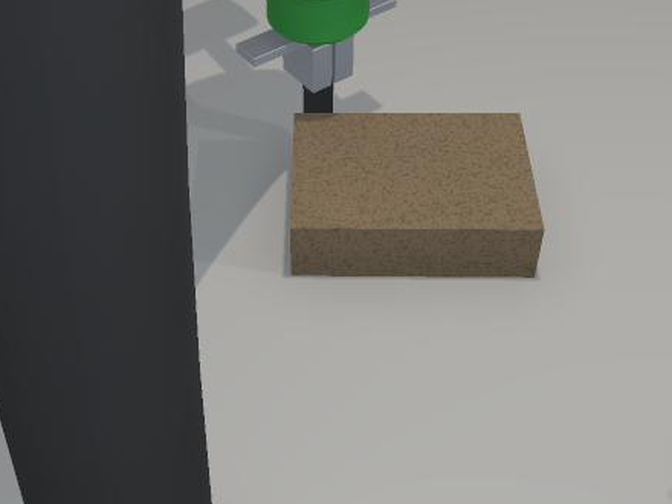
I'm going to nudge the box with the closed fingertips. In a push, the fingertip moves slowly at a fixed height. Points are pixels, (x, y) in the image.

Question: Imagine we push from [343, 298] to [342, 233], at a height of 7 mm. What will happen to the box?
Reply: It slides, and turns clockwise by about 20° (seen from above).
